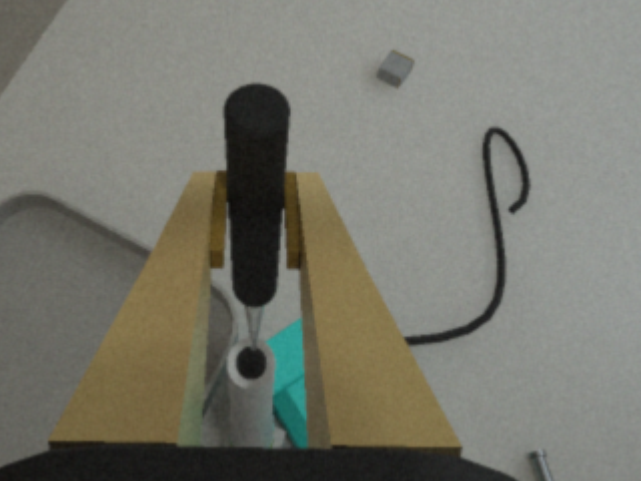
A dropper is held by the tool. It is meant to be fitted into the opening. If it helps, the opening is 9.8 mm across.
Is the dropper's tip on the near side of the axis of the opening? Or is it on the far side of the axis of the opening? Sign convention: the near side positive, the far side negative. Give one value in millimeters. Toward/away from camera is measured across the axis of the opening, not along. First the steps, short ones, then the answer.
Leading end at (253, 348), opening at (251, 362)
Gap along the axis ≈ 12.2 mm
Pushed straight in, it lands at (253, 361)
Its miss has a component of 1.6 px to the far side
Scale that way ≈ 3.46 px/mm
Offset = 1.6 / 3.46 = 0.5 mm
Answer: -0.5
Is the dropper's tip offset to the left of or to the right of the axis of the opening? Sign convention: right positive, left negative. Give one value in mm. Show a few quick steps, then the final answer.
Leading end at (253, 348), opening at (251, 362)
Gap along the axis ≈ 12.2 mm
Pushed straight in, it lands at (253, 361)
Its miss has a component of 2.7 px right
Scale that way ≈ 3.23 px/mm
Offset = 2.7 / 3.23 = 0.8 mm
Answer: 0.8
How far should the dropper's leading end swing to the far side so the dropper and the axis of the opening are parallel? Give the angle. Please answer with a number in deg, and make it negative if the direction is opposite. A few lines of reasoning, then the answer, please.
If it were straight, the dropper would be seen about 17° from end-on
It's seen about 17° from end-on
Its rear end leans 17 - 17 = 0°
Answer: 0
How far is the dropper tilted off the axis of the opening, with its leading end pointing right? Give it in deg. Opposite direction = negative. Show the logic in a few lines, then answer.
Leading end at (253, 348)
50 mm back along its center line: (254, 280)
If it were straight, that would be at (254, 280)
The difference has a component of 0.6 px right
At about 4.13 px/mm, that's 0.6 / 4.13 = 0.1 mm
Its rear end leans asin(0.1 / 50) = 0° that way
Answer: 0
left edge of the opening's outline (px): (235, 362)
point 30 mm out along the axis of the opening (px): (250, 328)
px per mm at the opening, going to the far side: 3.5
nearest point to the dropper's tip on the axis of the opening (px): (251, 349)
